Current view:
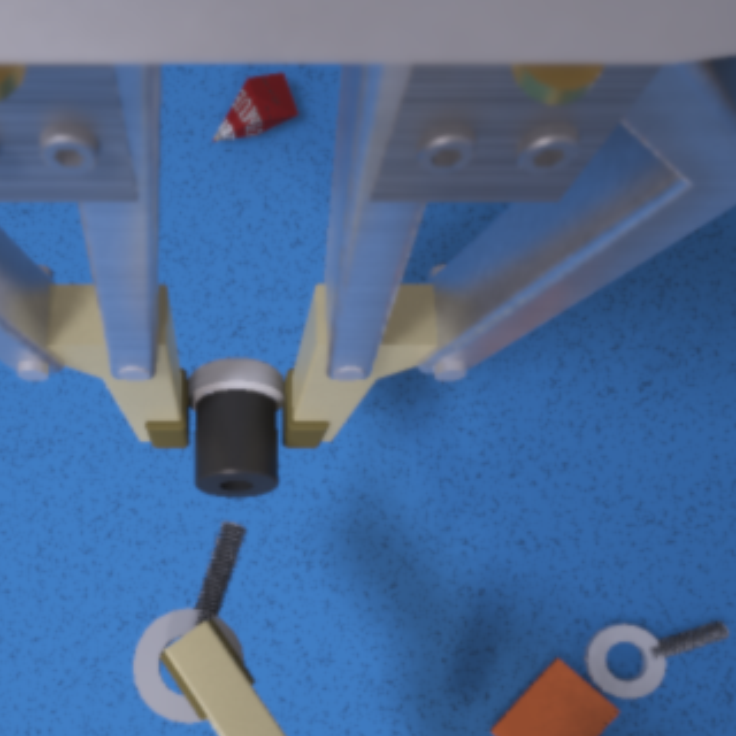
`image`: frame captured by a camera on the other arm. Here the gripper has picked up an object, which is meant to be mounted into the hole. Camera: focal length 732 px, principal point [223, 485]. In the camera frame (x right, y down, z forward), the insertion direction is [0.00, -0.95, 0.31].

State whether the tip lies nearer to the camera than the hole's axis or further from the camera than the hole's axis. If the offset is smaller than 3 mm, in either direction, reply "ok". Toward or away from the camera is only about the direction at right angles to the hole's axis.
further
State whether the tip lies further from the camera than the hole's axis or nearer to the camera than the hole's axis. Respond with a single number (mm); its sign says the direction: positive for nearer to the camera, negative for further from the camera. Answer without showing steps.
-13.5
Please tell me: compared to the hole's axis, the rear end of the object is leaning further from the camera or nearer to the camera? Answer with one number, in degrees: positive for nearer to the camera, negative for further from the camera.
0
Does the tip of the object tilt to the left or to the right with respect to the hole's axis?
right
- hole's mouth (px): [236, 485]
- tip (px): [234, 525]
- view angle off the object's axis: 76°
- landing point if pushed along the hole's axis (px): [234, 505]
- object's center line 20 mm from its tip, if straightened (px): [235, 618]
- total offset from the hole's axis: 13.5 mm
